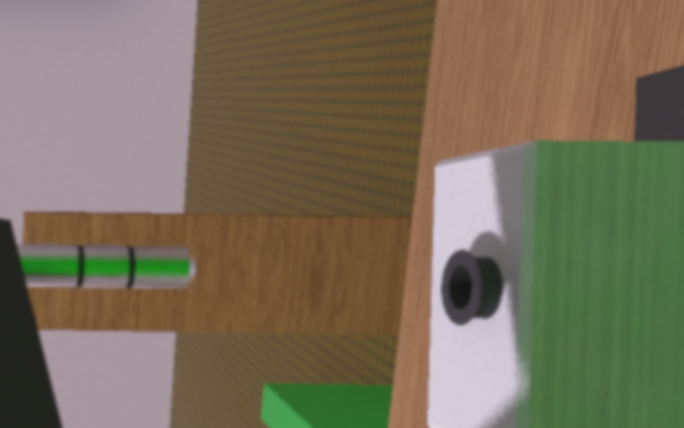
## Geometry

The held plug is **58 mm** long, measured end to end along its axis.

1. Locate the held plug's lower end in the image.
[191, 267]
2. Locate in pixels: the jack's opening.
[460, 287]
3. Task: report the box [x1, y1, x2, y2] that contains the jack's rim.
[449, 265, 472, 309]
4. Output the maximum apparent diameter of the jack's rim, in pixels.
45
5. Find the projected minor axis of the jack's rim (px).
24
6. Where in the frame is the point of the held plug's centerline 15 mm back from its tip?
[92, 266]
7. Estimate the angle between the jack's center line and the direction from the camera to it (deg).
62
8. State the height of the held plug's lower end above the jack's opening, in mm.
39.6
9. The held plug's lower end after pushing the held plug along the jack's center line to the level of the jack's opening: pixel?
[455, 271]
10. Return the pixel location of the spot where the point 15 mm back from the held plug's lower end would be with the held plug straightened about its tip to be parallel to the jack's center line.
[92, 266]
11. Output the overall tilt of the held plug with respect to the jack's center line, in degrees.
0
